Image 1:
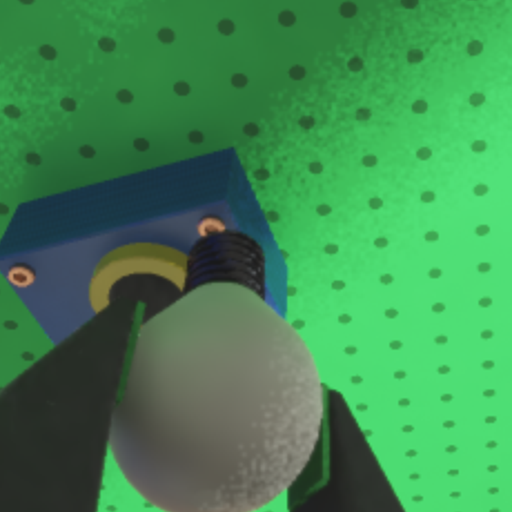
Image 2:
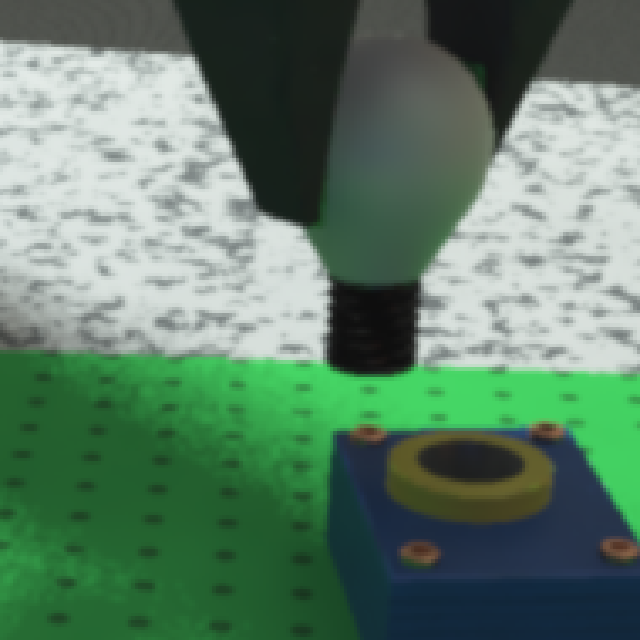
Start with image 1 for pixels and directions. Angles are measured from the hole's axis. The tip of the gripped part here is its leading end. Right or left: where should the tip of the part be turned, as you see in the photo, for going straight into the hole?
right
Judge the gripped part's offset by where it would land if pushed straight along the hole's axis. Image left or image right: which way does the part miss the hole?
Image right
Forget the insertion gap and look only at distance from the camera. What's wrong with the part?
Too close to the camera.
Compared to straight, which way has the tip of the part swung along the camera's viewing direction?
Away from the camera
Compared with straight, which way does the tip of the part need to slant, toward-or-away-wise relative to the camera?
Toward the camera
